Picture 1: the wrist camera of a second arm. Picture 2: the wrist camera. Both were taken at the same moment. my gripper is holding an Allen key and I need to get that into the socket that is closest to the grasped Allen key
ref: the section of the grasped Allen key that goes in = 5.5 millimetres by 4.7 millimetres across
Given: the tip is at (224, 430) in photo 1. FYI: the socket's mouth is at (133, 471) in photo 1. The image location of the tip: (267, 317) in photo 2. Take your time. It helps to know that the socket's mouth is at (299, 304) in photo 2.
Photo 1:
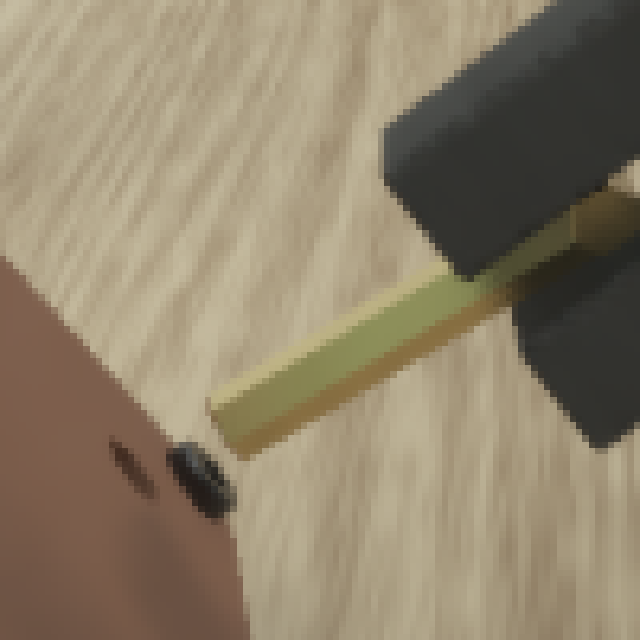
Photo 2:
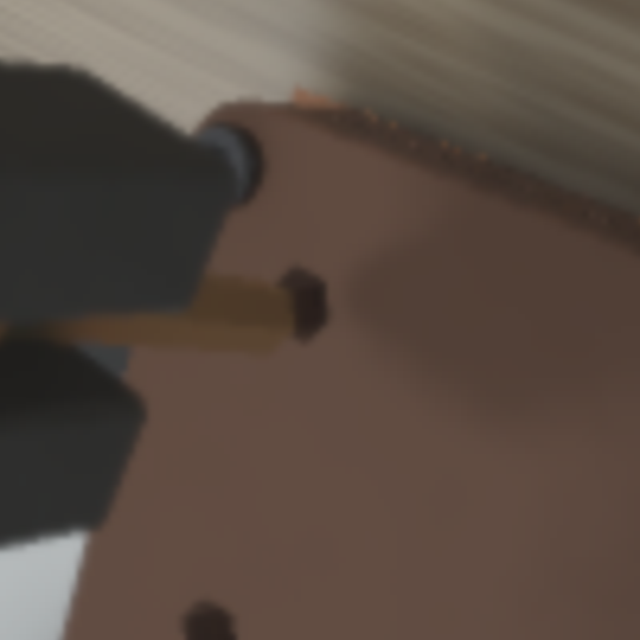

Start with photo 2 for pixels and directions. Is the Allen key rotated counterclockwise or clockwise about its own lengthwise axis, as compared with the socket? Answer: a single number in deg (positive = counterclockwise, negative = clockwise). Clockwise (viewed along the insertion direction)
0

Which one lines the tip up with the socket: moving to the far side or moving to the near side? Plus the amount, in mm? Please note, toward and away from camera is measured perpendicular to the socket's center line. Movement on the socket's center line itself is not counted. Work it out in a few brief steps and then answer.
Photo 2: tip at (267, 317), socket at (299, 304)
Photo 1: tip at (224, 430), socket at (133, 471)
Let g be the gap along the axis, d the offset away from photo 2's camera, and s the offset downward in photo 2
s ≈ 0.8 mm
In photo 2 it looks 2.3 mm out along the axis: 0.61 g + 0.79 d = 2.3
In photo 1 it looks 6.8 mm out along the axis: 0.97 g + 0.17 d - 0.17 s = 6.8
Solving: g = 7.7 mm, d = -3.0 mm
So: Far side, 3.0 mm
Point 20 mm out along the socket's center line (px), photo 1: (354, 305)
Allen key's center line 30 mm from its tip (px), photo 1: (589, 215)
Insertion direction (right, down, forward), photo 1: [-0.80, 0.60, 0.09]
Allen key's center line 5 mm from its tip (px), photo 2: (225, 313)
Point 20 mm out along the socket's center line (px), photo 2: (115, 313)
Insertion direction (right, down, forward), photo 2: [0.57, -0.07, 0.82]
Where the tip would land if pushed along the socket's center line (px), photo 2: (331, 313)
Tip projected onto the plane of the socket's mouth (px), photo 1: (139, 493)

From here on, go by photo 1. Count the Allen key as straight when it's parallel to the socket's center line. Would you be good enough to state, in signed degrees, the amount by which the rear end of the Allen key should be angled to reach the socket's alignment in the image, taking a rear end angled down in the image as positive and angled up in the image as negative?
-6°
